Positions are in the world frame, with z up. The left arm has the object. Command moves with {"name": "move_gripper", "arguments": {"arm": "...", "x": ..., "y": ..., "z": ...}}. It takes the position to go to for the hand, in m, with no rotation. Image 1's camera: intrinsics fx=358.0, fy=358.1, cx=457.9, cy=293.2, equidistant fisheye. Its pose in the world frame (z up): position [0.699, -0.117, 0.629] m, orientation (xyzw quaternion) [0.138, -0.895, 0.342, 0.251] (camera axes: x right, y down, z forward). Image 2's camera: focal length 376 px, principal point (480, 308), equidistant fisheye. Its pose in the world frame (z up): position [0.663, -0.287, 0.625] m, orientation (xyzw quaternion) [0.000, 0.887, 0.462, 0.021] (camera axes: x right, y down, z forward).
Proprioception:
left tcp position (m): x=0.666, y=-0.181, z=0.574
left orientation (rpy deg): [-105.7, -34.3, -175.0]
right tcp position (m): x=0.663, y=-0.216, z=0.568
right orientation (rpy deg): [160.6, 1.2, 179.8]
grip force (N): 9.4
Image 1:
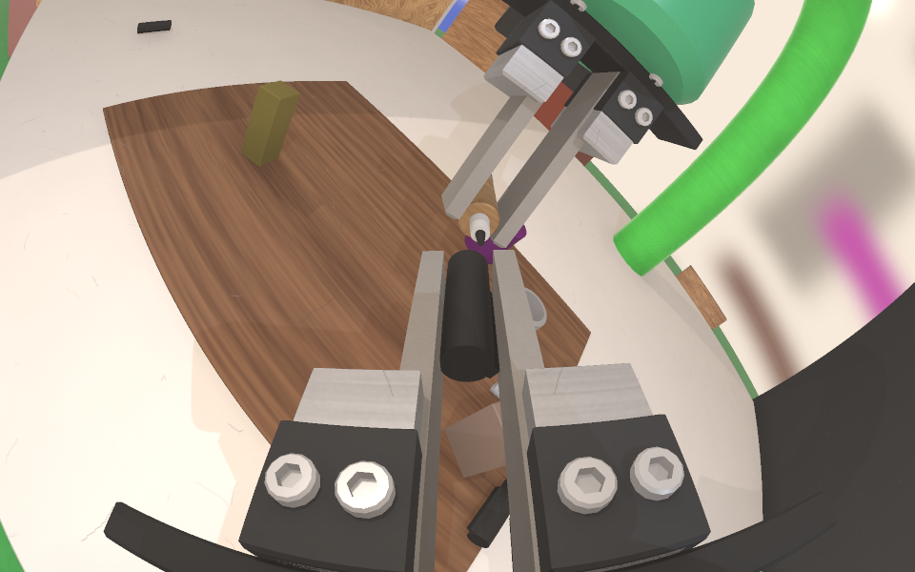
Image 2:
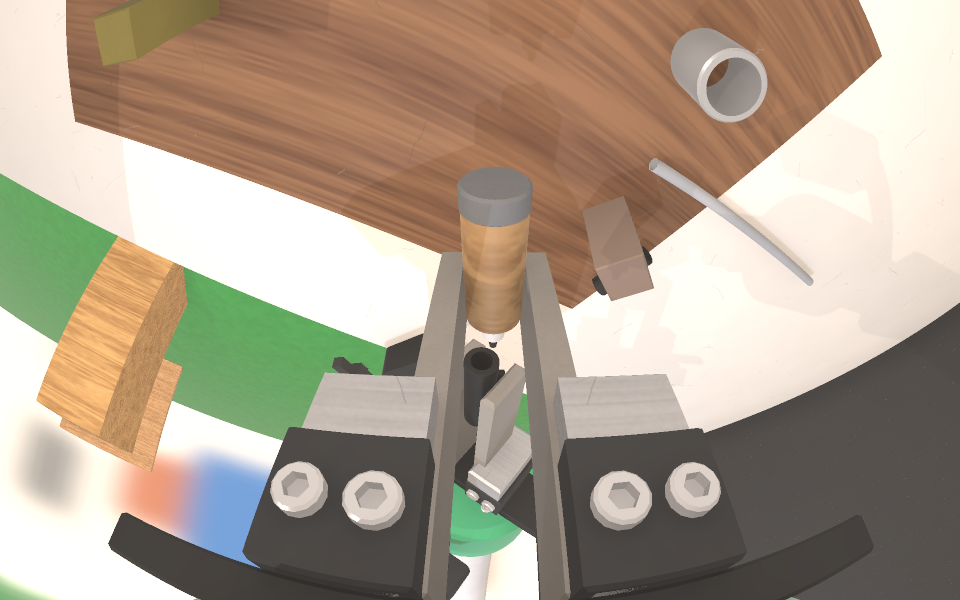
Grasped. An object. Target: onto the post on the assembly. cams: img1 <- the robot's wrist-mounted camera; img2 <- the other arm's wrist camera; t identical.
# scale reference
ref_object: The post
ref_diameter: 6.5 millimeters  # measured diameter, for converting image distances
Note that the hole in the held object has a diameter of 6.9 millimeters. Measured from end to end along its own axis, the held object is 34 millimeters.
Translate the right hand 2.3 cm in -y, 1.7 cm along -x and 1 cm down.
{"name": "move_gripper", "arguments": {"arm": "right", "x": 0.646, "y": -0.239, "z": 0.558}}
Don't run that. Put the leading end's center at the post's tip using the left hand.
{"name": "move_gripper", "arguments": {"arm": "left", "x": 0.663, "y": -0.192, "z": 0.575}}
